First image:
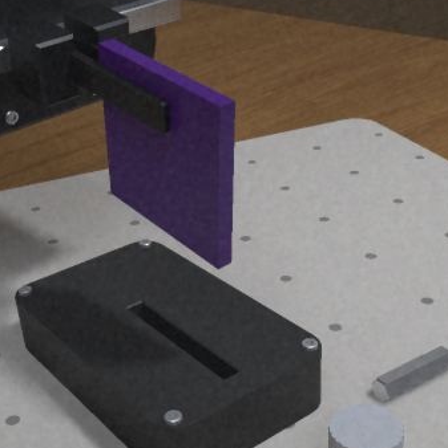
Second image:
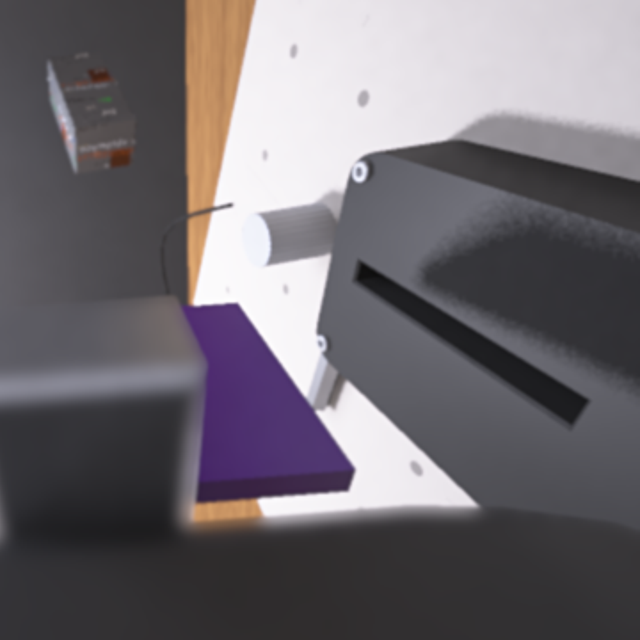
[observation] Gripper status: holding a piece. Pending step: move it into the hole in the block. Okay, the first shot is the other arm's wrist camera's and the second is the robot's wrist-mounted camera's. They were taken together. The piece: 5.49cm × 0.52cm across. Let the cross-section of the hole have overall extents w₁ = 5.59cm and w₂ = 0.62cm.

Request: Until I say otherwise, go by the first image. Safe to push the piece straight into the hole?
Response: No. Tilt the piece's back end 3° left and 8° away from the camera, pivoting on its leading end. Roll it 3° clockwise, as seen from its back end. Shift the piece 0.5 mm right and 3.1 mm towards the camera. Then push it straight in.
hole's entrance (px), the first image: (179, 336)
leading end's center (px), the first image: (167, 226)
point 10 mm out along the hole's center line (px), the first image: (177, 312)
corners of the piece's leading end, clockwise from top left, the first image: (111, 193), (123, 188), (231, 263), (218, 270)
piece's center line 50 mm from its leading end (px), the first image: (162, 78)
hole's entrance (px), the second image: (441, 326)
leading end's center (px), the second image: (281, 374)
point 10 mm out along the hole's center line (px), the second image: (402, 335)
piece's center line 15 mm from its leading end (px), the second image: (210, 380)
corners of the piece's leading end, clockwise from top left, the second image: (238, 301), (357, 469), (350, 492), (236, 318)
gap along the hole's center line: 40.4 mm
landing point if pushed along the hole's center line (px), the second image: (451, 338)
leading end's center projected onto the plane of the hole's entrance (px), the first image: (177, 331)
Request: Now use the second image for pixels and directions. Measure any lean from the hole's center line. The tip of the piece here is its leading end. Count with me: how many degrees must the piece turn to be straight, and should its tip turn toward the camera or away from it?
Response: 4 degrees, away from the camera.
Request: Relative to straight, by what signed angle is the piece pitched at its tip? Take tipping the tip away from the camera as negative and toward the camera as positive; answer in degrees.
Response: +4°
